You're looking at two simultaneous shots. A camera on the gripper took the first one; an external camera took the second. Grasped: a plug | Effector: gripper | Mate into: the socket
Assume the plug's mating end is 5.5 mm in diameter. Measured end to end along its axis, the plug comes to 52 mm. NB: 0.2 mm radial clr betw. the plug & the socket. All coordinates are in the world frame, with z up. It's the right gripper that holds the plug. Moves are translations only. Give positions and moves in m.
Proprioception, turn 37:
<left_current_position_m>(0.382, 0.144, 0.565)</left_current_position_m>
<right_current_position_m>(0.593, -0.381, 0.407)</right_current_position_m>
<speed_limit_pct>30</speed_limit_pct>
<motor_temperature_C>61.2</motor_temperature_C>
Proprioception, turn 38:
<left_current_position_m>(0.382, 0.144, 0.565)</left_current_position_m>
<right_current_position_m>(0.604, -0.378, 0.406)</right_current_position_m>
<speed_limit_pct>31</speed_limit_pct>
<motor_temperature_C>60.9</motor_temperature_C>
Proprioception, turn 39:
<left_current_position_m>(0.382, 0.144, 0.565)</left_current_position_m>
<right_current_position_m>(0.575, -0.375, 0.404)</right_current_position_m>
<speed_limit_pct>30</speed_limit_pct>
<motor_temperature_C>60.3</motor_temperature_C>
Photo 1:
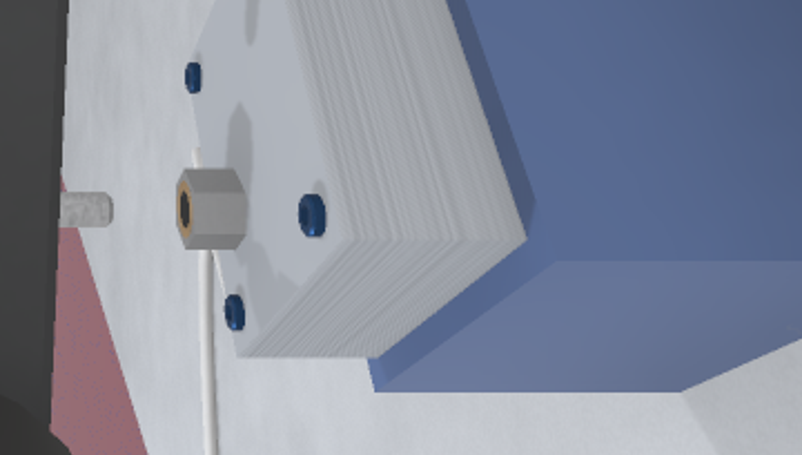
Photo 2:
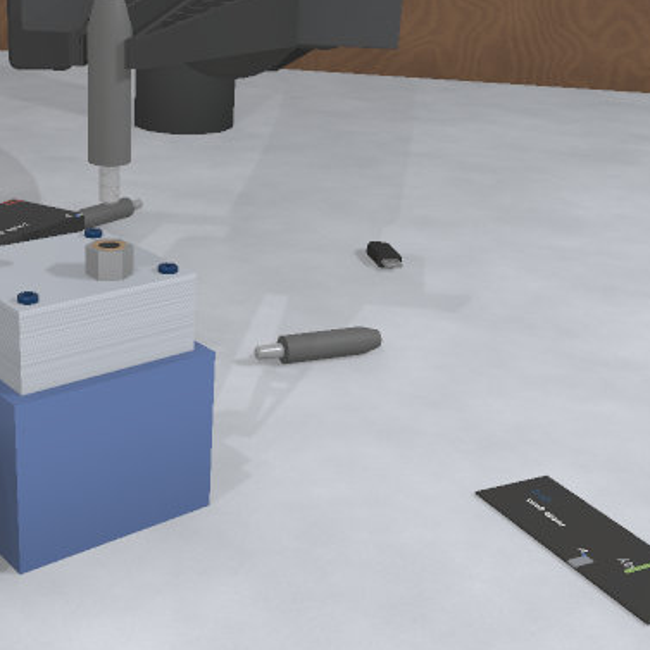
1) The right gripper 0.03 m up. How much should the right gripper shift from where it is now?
(0.000, 0.000, 0.030)

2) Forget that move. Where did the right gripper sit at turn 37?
(0.593, -0.381, 0.407)
